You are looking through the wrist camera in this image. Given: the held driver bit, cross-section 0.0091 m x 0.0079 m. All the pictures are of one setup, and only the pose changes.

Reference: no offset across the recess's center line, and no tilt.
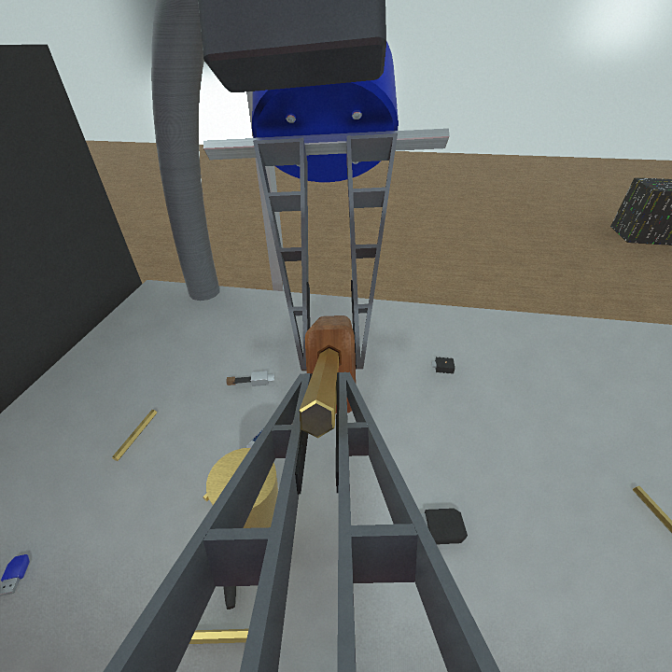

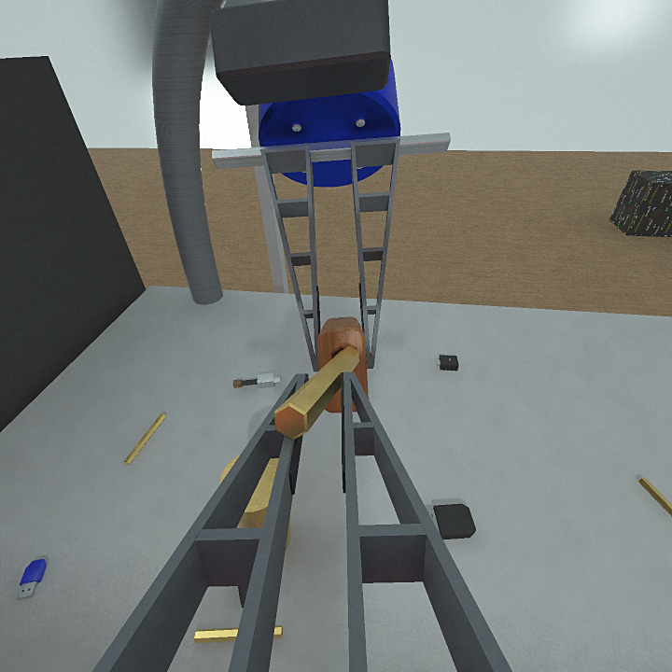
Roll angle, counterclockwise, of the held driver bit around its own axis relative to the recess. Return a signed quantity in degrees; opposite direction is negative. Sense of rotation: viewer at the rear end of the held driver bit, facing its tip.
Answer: -1
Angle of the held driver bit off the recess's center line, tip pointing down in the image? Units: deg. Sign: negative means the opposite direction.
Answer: -1
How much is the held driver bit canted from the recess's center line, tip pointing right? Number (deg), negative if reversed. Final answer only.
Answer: 12
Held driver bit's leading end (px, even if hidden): (350, 356)

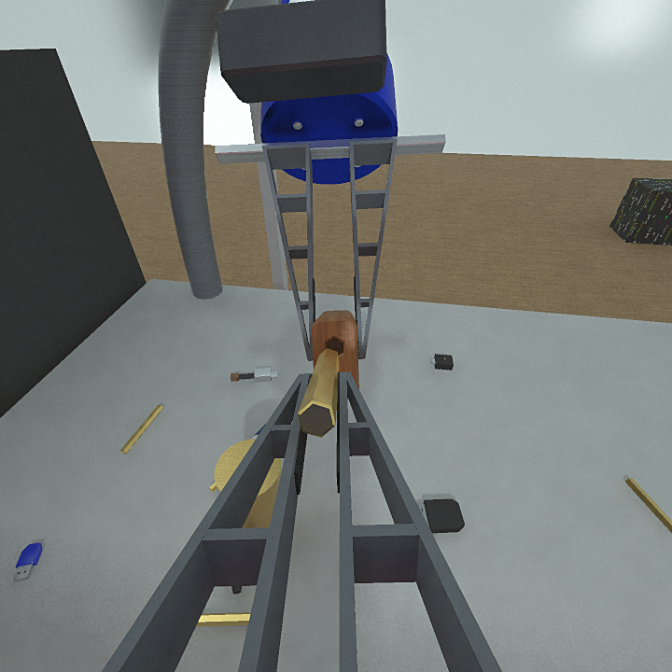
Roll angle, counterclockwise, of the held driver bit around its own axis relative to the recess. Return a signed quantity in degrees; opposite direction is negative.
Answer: 10
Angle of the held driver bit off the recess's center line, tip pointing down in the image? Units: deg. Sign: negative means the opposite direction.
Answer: 0
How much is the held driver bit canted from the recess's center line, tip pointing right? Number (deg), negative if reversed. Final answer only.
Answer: 0
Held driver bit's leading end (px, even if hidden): (329, 358)

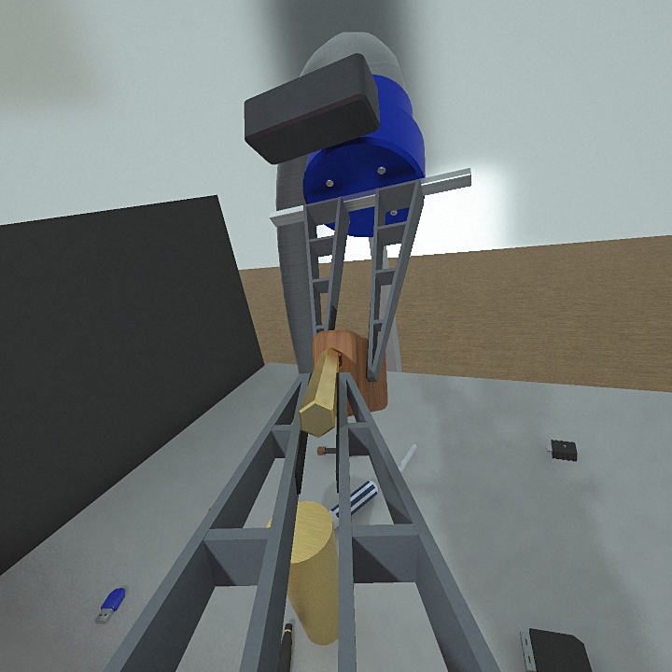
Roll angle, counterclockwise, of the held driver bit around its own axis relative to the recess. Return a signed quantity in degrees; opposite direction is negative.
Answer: 1
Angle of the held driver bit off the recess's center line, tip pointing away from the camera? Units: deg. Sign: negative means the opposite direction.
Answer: 23
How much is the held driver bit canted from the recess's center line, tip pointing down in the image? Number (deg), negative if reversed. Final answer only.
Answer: -11
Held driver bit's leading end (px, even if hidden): (329, 358)

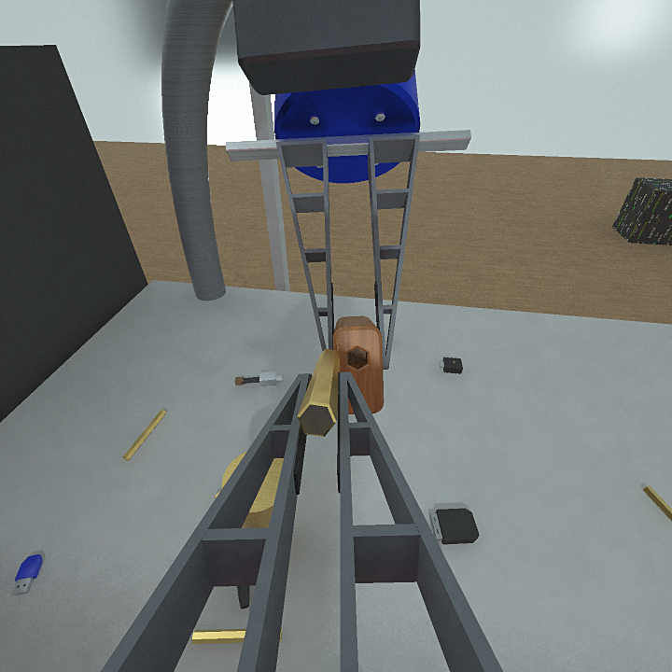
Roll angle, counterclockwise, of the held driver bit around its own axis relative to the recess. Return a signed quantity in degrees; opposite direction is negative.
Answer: 20
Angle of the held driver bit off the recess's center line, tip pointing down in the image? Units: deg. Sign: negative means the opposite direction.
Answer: 0
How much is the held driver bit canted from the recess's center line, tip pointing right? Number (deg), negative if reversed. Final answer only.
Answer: 0
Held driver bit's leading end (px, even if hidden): (329, 358)

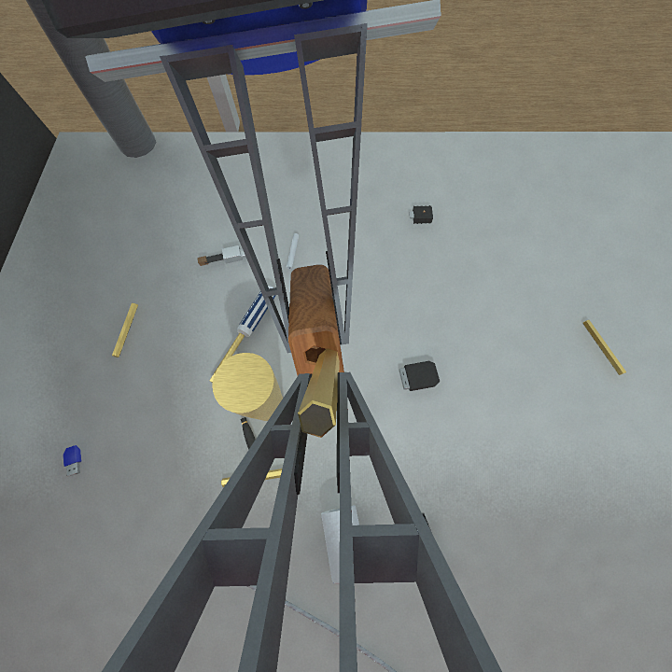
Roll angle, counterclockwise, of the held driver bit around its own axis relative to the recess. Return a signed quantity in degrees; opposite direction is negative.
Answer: 4
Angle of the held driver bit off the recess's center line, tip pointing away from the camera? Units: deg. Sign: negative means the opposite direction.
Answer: 29
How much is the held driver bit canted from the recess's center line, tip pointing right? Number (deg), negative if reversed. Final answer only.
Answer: 4
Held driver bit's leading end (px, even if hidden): (329, 358)

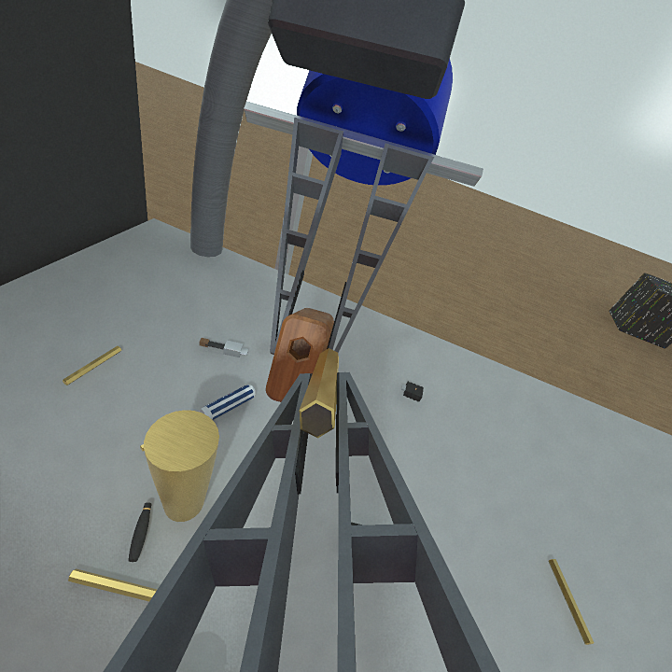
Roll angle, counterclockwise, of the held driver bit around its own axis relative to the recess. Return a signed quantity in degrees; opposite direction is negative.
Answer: 18
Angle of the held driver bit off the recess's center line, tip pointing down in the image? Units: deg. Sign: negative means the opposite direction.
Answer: 0
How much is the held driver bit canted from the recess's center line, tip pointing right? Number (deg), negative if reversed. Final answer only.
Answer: 0
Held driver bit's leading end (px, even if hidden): (329, 358)

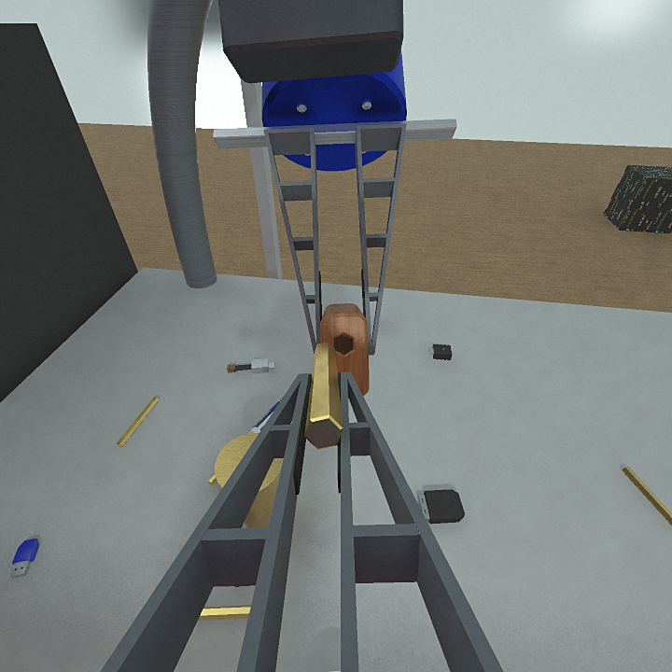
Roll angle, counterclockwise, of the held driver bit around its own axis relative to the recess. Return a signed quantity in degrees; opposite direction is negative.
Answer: -19
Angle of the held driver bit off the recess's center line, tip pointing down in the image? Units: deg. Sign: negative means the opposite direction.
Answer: -3
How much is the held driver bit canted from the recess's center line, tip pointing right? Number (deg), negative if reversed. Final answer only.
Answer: -2
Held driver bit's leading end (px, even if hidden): (324, 351)
